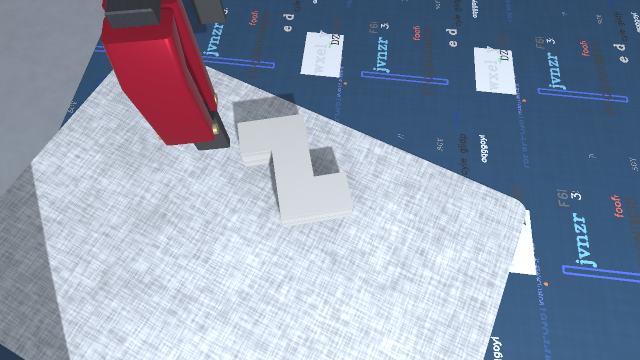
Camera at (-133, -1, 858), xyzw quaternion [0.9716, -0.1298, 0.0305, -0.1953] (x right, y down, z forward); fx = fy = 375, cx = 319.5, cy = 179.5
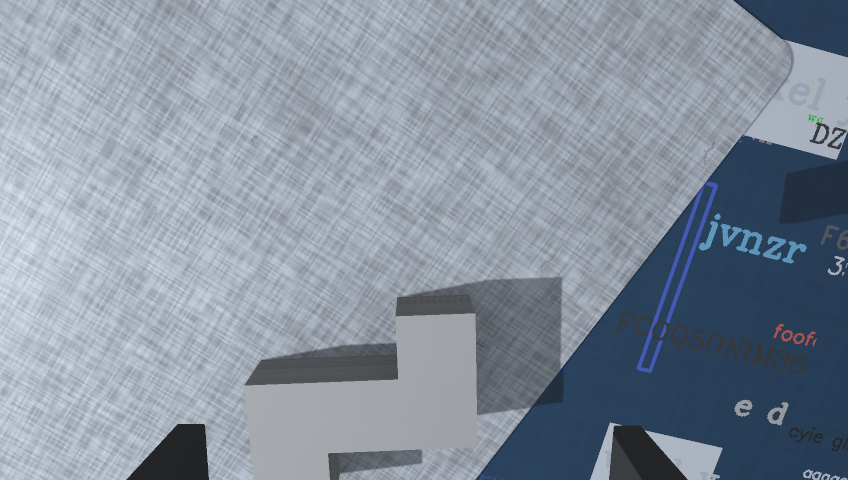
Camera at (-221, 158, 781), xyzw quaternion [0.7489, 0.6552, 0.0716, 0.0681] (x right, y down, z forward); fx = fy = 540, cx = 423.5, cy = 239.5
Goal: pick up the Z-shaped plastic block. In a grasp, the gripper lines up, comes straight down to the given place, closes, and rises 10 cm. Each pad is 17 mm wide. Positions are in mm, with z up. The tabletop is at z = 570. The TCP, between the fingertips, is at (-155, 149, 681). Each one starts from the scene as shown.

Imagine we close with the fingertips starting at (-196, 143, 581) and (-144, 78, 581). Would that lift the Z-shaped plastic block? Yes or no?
No

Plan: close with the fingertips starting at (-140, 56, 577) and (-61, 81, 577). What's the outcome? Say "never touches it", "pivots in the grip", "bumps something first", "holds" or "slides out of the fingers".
slides out of the fingers

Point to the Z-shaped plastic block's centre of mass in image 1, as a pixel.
(293, 169)

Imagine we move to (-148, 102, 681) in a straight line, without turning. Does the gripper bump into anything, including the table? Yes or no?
No

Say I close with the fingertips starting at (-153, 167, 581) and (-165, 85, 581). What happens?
A finger hits the Z-shaped plastic block on the way in.

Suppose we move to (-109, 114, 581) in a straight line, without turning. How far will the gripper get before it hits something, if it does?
About 102 mm

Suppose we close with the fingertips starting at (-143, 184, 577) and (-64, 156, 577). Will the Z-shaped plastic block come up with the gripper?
No.

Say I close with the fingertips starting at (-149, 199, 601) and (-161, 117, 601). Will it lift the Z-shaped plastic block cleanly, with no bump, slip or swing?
No

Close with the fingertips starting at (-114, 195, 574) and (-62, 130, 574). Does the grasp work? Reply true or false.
false

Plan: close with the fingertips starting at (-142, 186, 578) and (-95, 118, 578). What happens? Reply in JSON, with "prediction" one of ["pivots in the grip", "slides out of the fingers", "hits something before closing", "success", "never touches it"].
{"prediction": "hits something before closing"}
